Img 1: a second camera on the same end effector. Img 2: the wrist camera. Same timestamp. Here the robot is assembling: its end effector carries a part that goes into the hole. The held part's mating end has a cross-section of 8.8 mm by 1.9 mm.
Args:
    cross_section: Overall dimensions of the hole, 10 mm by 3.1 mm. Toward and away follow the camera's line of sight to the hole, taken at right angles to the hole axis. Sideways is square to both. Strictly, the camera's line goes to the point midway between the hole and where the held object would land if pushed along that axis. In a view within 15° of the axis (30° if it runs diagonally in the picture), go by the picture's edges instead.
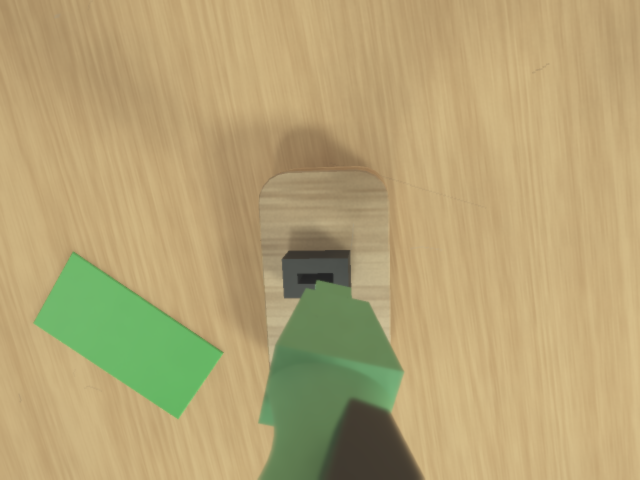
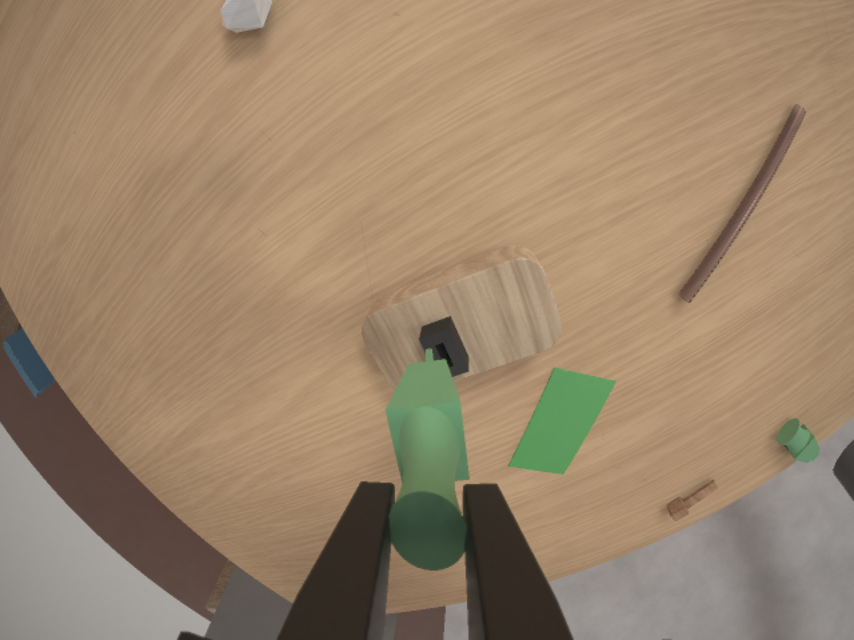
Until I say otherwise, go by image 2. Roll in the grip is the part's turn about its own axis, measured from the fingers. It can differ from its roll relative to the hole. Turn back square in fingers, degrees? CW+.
+9°

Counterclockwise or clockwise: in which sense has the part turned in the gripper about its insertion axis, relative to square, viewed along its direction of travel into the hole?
Counterclockwise

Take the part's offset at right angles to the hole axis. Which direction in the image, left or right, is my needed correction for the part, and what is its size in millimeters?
Right, 4.2 mm

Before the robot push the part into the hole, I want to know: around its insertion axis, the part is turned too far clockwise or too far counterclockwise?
Too far clockwise

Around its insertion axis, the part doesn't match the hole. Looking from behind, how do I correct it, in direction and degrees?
Counter-clockwise by 15°

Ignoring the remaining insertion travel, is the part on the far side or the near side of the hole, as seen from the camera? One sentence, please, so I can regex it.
It is on the near side.

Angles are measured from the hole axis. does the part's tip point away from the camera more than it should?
yes

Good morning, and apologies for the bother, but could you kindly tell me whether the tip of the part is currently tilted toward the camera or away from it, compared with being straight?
Away

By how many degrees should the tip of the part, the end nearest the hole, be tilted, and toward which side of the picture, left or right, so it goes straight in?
3° to the right

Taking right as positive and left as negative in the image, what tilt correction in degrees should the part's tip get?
3°

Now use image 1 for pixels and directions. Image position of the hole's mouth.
[315, 278]

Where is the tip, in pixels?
[333, 287]

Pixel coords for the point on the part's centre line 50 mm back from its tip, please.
[328, 420]

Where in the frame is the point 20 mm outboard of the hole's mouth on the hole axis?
[304, 302]

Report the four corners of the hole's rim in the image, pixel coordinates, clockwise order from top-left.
[297, 273], [333, 273], [333, 283], [297, 284]

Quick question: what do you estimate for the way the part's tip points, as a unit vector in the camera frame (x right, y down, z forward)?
[0.01, -0.31, 0.95]

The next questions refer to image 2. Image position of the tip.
[430, 361]

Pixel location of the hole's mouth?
[444, 355]

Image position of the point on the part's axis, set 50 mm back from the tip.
[429, 463]

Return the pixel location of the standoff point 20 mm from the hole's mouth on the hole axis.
[441, 389]

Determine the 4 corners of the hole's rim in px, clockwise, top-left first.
[434, 345], [443, 342], [454, 366], [445, 368]

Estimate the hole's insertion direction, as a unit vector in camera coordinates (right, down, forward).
[0.09, -0.42, 0.90]

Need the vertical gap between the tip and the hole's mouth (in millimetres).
12.4 mm

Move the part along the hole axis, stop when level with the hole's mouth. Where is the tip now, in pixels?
[433, 342]

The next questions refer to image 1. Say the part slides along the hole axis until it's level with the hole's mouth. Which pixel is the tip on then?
[337, 273]

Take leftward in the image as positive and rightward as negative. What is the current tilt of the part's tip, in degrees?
7°

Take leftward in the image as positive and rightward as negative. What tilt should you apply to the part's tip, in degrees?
-7°

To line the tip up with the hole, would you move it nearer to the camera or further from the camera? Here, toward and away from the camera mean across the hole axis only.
Further
